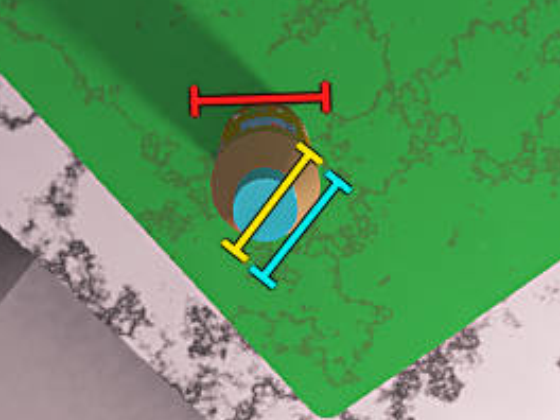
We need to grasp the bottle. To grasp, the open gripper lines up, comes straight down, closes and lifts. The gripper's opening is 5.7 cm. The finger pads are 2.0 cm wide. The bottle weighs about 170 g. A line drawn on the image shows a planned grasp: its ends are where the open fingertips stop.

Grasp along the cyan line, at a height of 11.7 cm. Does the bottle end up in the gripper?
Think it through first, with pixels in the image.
Open fingertips: (262, 277) and (338, 181)
Way in: clear.
The fingers overlap it by 2.0 cm from their tips.
They meet a corner or a slope.
That's too steep for friction to hold.
Answer: No.
